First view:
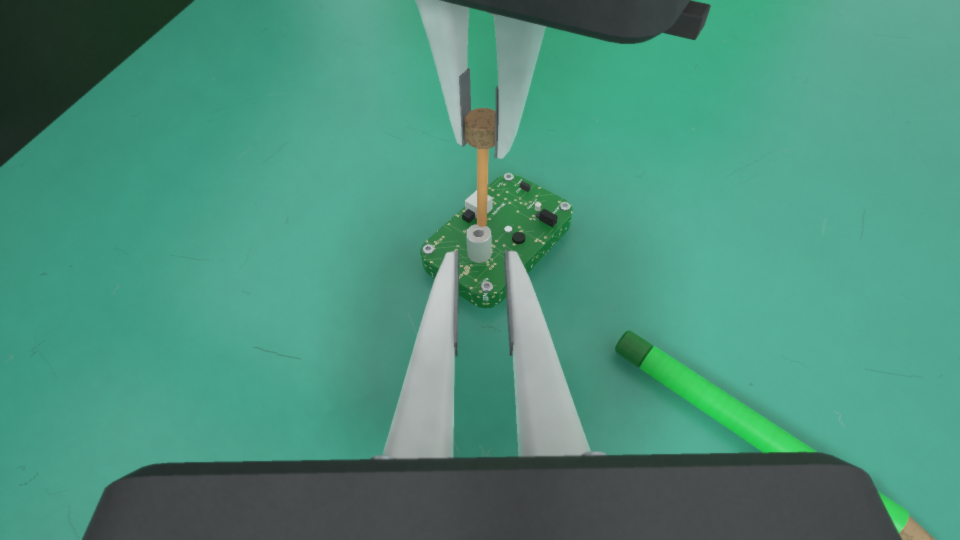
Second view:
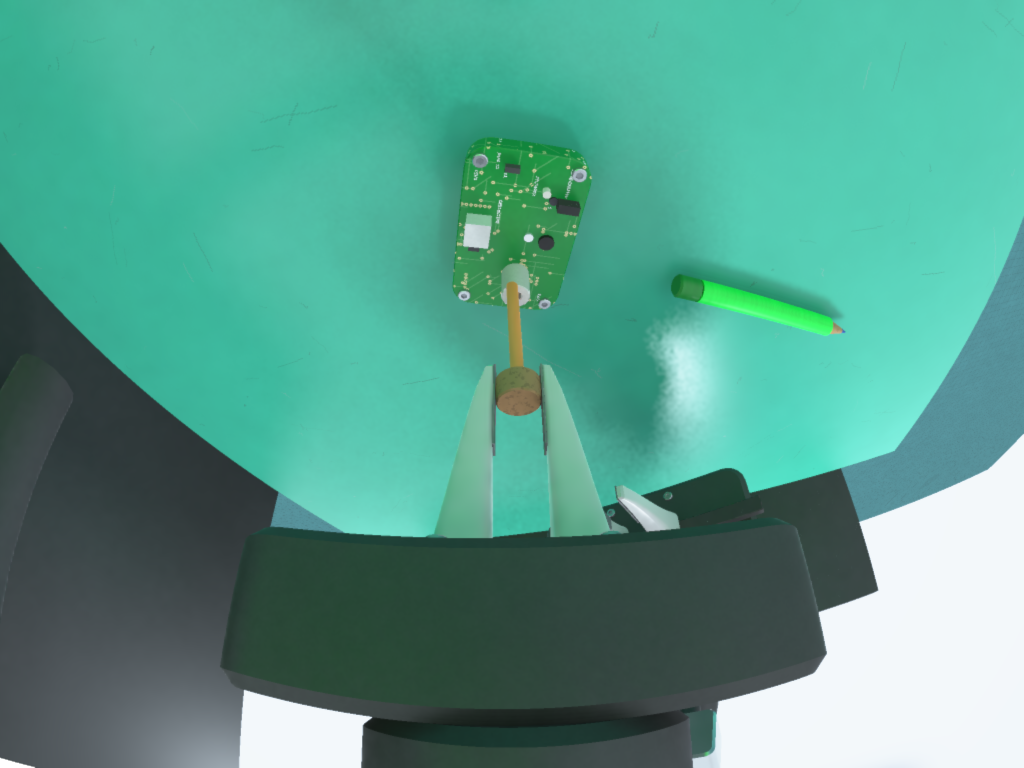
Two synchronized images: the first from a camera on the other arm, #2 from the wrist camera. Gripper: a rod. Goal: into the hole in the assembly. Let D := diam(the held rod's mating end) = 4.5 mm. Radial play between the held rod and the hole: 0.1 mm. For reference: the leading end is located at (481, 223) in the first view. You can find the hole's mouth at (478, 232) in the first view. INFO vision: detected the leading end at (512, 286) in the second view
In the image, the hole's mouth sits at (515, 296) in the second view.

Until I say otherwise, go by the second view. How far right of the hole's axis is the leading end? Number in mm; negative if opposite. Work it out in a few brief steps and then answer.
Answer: Leading end at (512, 286), hole at (515, 296)
Gap along the axis ≈ 0.2 mm
Pushed straight in, it lands at (512, 285)
Its miss has a component of 3.4 px left
Scale that way ≈ 2.55 px/mm
Offset = 3.4 / 2.55 = 1.3 mm
Answer: -1.3

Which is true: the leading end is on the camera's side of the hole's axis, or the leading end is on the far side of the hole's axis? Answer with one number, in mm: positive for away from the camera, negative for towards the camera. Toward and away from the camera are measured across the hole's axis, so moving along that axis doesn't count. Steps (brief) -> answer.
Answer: The second view: leading end at (512, 286), hole at (515, 296)
The first view: leading end at (481, 223), hole at (478, 232)
Let g be the gap along the axis, d the offset away from the second view's camera, and s the offset to the right in the second view
s ≈ -1.3 mm
In the second view it looks -4.1 mm out along the axis: 0.65 g + 0.76 d = -4.1
In the first view it looks 4.2 mm out along the axis: 0.67 g - 0.64 d - 0.39 s = 4.2
Solving: g = 0.2 mm, d = -5.6 mm
Answer: -5.6

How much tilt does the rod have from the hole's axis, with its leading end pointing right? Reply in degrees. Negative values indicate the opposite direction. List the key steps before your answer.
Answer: Leading end at (512, 286)
50 mm back along its center line: (517, 385)
If it were straight, that would be at (513, 388)
The difference has a component of 4.5 px right
At about 3.23 px/mm, that's 4.5 / 3.23 = 1.4 mm
Its rear end leans asin(1.4 / 50) = 2° that way, so its leading end points left
Answer: -2
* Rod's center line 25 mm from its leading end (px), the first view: (482, 182)
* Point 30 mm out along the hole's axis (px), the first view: (476, 183)
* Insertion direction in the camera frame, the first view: [0.03, 0.61, 0.79]
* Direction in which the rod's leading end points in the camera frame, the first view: [-0.01, 0.61, 0.79]
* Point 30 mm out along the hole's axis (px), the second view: (516, 352)
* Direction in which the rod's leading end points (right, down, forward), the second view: [-0.04, -0.77, 0.64]
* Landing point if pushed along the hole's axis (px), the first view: (481, 223)

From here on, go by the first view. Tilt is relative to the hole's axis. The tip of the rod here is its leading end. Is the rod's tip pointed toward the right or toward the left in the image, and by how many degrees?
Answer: Toward the left, 2°

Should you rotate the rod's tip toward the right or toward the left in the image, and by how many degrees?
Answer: Toward the right, 2°
